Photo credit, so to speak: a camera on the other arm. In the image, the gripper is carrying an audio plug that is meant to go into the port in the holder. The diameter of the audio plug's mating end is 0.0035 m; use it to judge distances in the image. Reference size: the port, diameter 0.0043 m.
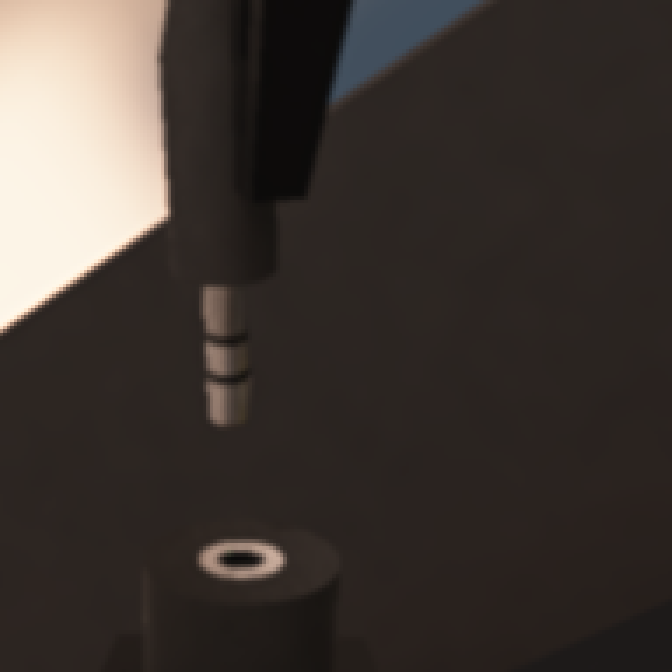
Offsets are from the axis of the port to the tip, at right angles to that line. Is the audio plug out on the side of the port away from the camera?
Yes
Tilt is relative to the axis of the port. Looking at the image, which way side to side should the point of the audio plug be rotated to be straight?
Left
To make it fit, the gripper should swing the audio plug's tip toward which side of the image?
Left
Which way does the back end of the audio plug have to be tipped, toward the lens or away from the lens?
Away from the lens
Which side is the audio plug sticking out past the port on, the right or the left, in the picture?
left
